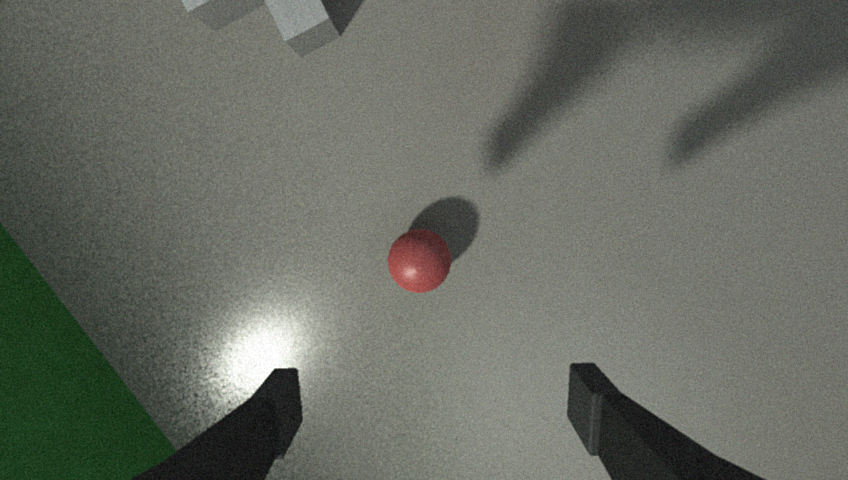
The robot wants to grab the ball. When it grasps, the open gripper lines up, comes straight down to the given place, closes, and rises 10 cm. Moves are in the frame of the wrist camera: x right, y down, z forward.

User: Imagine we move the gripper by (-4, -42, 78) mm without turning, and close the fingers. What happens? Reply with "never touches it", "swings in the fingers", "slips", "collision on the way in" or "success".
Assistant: success

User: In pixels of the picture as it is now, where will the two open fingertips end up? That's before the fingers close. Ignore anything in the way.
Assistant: (348, 247) and (496, 244)

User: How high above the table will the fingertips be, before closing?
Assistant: 17 mm

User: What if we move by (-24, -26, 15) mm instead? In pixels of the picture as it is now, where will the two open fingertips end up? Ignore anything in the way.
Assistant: (246, 298) and (477, 293)

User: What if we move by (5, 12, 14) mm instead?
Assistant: (331, 410) and (563, 407)

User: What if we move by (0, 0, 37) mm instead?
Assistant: (334, 352) and (527, 348)

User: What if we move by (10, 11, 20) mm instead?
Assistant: (350, 398) and (572, 395)
